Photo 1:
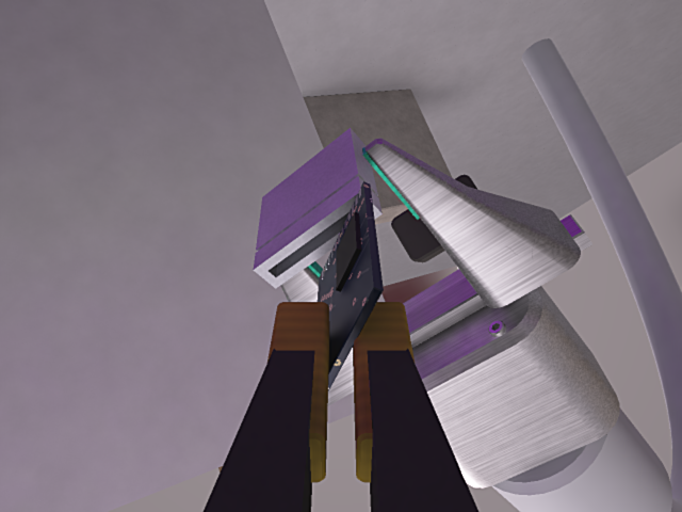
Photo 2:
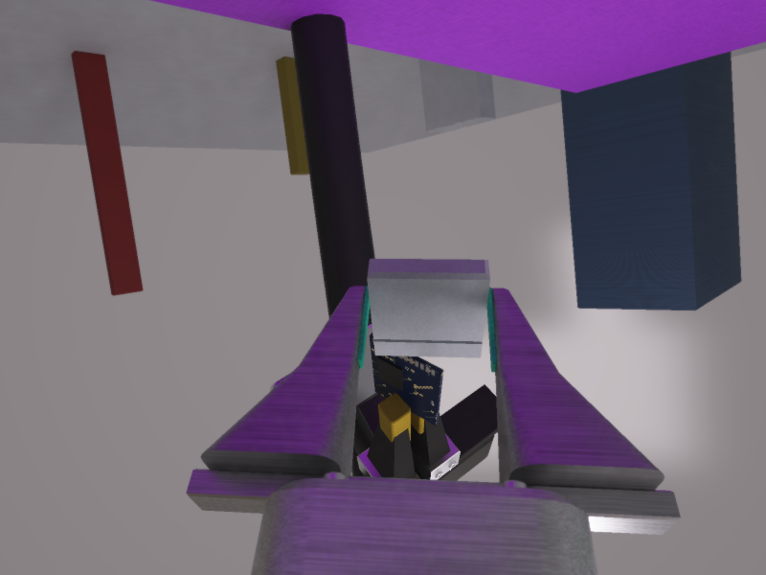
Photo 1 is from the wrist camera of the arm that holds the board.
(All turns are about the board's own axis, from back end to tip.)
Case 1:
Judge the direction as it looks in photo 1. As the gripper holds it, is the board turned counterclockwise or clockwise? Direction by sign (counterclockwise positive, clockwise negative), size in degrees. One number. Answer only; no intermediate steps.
-22
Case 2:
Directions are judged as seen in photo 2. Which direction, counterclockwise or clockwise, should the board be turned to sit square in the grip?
clockwise
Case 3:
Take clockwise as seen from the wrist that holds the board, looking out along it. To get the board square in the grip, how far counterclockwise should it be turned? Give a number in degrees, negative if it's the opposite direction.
22
